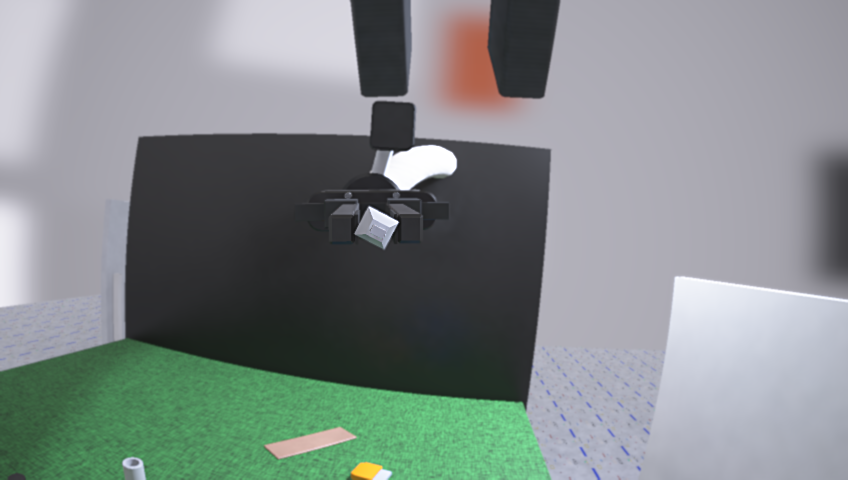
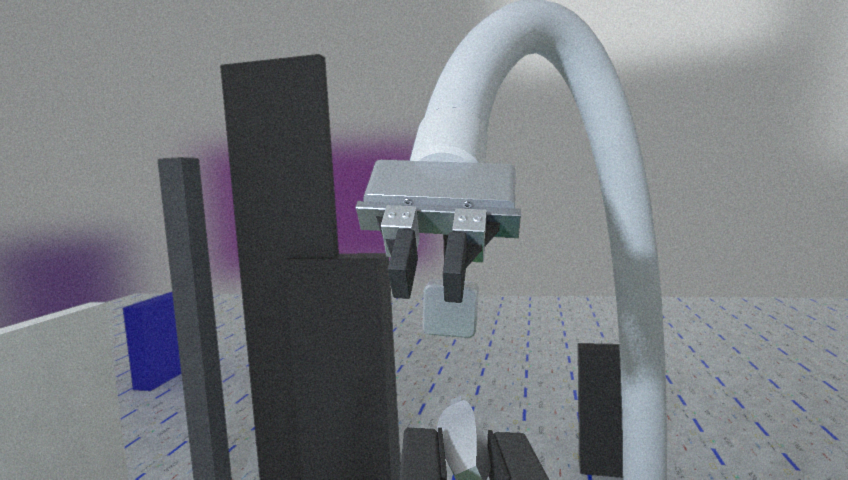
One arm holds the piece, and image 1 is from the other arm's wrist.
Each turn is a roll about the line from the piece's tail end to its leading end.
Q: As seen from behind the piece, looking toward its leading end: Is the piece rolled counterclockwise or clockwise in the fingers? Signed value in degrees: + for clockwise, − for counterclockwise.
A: -28
